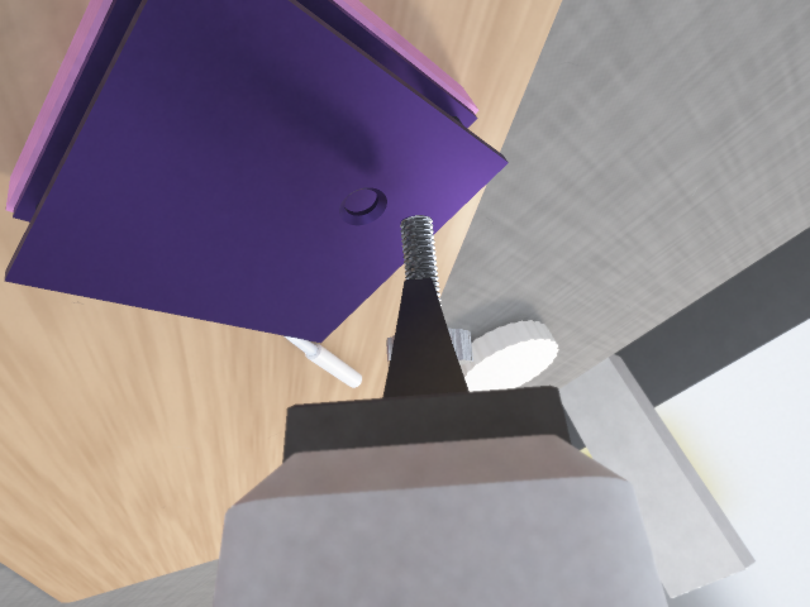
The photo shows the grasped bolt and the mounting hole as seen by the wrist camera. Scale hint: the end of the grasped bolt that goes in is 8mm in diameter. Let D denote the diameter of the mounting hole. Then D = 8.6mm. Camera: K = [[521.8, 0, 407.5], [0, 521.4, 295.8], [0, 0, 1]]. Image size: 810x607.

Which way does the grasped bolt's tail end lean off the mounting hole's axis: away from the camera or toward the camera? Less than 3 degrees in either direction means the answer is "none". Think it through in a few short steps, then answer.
If it were straight, the grasped bolt would be seen about 49° from end-on
It's seen about 69° from end-on
Its tail end leans 69 - 49 = 20° away from the camera, so its leading end points toward the camera
So: away
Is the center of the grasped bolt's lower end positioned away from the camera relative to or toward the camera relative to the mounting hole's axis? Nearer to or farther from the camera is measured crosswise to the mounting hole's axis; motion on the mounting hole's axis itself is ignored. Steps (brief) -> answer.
Leading end at (416, 220), mounting hole at (363, 207)
Gap along the axis ≈ 8.4 mm
Pushed straight in, it lands at (404, 197)
Its miss has a component of 8.5 px away from the camera
Scale that way ≈ 2.86 px/mm
Offset = 8.5 / 2.86 = 3.0 mm
So: away
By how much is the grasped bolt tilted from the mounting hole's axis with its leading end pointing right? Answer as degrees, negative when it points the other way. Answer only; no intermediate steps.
18
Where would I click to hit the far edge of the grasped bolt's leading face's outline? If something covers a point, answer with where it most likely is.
(419, 225)
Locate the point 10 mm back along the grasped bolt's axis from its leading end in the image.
(420, 260)
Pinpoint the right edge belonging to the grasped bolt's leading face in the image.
(431, 218)
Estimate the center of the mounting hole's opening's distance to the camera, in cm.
13.0 cm
